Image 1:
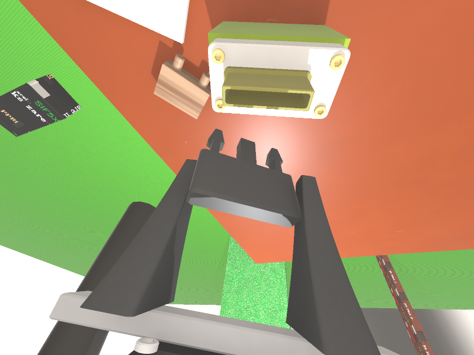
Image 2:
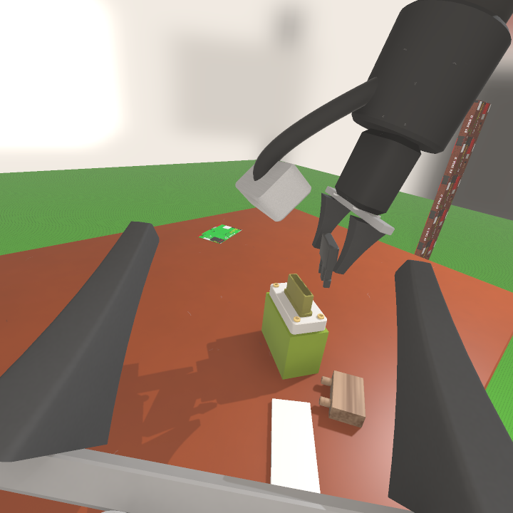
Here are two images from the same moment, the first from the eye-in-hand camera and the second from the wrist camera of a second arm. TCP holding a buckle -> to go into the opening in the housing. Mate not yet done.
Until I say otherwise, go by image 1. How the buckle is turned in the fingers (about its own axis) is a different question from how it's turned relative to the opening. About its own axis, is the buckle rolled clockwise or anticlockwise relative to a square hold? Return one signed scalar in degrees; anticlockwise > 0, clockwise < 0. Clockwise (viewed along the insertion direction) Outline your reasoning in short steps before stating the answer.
Across its leading end, its midline runs from (213, 133) to (275, 153)
Square in the fingers, that would run from (212, 141) to (279, 146)
So it's rolled about 17° clockwise
Final answer: -17
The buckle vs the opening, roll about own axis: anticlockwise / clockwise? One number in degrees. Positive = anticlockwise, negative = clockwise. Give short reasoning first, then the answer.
Across its leading end, its midline runs from (213, 133) to (275, 153)
Matched to the opening, that would run from (212, 142) to (279, 145)
So it's rolled about 19° clockwise
Final answer: -19
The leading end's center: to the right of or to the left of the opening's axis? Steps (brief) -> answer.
Leading end at (245, 143), opening at (266, 99)
Gap along the axis ≈ 8.7 mm
Pushed straight in, it lands at (246, 134)
Its miss has a component of 17.6 px to the left
Scale that way ≈ 2.06 px/mm
Offset = 17.6 / 2.06 = 8.5 mm
Final answer: Left
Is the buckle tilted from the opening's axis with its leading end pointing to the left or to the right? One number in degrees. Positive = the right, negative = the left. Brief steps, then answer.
Leading end at (245, 143)
30 mm back along its center line: (246, 189)
If it were straight, that would be at (240, 189)
The difference has a component of 5.6 px to the right
At about 2.64 px/mm, that's 5.6 / 2.64 = 2.1 mm
Its rear end leans asin(2.1 / 30) = 4° that way, so its leading end points to the left
Final answer: -4
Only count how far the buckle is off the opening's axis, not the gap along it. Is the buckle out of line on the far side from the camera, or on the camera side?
On the far side from the camera, 18.7 mm.
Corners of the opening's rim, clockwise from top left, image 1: (224, 88), (311, 93), (306, 108), (225, 103)
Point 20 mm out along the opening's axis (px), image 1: (267, 120)
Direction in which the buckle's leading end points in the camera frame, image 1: [0.03, -0.70, 0.71]
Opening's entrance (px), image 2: (300, 284)
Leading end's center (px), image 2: (323, 279)
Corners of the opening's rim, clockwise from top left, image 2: (290, 274), (296, 274), (312, 295), (305, 295)
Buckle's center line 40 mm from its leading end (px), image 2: (330, 239)
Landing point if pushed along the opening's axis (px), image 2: (321, 287)
